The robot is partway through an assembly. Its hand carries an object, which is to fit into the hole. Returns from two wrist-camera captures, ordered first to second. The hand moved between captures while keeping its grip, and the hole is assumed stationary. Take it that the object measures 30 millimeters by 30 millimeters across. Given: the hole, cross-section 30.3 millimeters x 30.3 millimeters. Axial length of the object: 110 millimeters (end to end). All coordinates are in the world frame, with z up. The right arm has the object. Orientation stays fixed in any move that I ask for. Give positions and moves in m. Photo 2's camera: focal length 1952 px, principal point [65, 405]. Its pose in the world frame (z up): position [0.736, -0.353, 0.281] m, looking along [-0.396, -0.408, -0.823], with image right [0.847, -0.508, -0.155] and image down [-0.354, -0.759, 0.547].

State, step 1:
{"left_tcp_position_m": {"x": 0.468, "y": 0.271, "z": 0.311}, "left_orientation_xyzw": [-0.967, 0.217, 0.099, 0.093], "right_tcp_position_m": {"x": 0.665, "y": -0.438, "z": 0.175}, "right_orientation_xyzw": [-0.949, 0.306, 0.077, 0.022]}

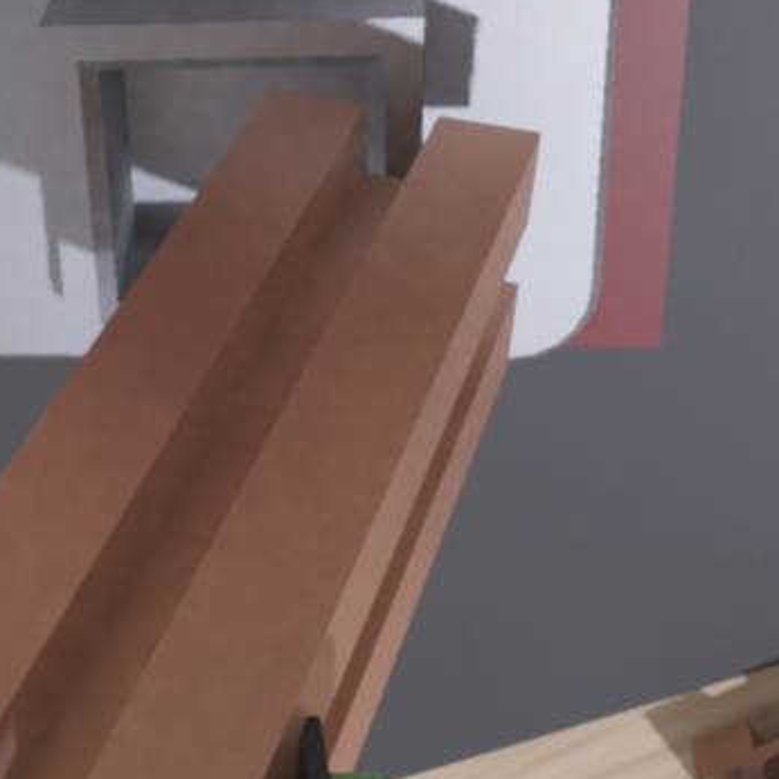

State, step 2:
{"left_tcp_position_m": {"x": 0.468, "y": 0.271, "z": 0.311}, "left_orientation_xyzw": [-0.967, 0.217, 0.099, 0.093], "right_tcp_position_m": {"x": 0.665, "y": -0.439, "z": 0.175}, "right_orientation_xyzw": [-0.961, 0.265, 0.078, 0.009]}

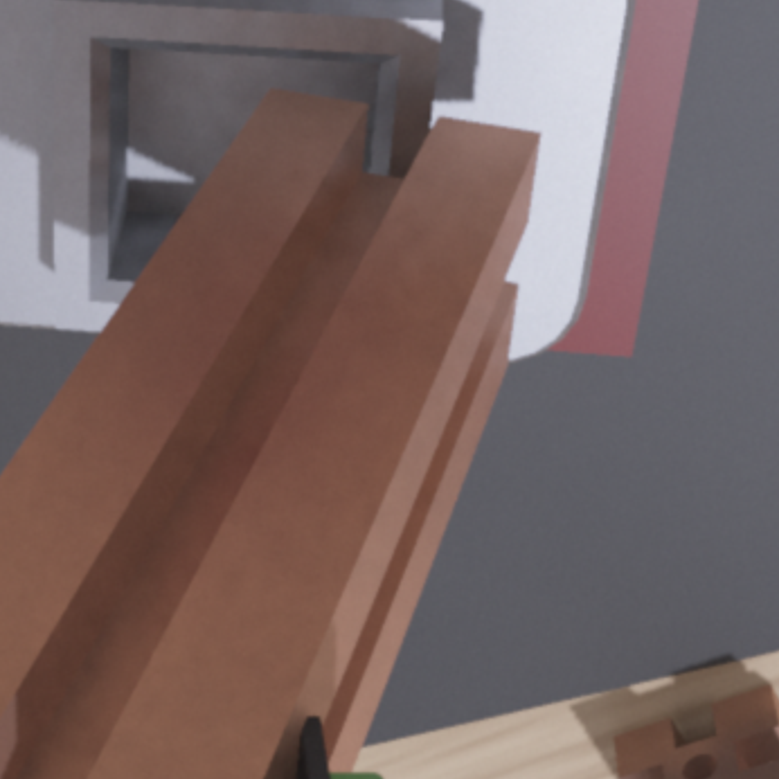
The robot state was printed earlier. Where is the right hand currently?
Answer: {"x": 0.665, "y": -0.439, "z": 0.175}
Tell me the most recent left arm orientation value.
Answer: [-0.967, 0.217, 0.099, 0.093]
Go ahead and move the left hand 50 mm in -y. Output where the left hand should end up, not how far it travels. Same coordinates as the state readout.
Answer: {"x": 0.468, "y": 0.221, "z": 0.311}
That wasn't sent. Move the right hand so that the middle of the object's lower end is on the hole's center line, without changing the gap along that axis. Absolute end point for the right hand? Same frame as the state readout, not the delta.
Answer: {"x": 0.651, "y": -0.428, "z": 0.175}
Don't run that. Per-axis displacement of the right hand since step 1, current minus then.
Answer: {"x": 0.000, "y": -0.001, "z": 0.000}
